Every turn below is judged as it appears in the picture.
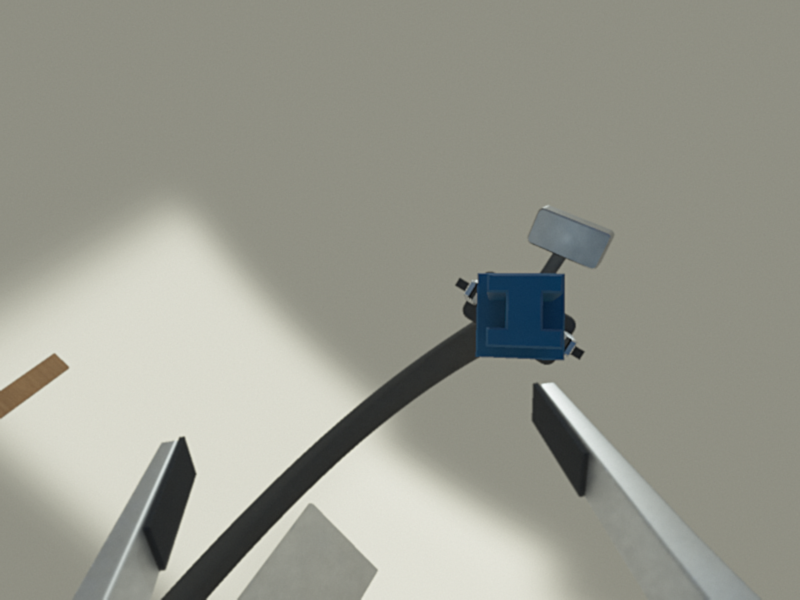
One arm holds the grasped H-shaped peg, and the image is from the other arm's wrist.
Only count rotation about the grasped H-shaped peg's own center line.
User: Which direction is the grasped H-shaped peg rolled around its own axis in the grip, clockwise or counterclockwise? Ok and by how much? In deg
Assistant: counterclockwise, 30°
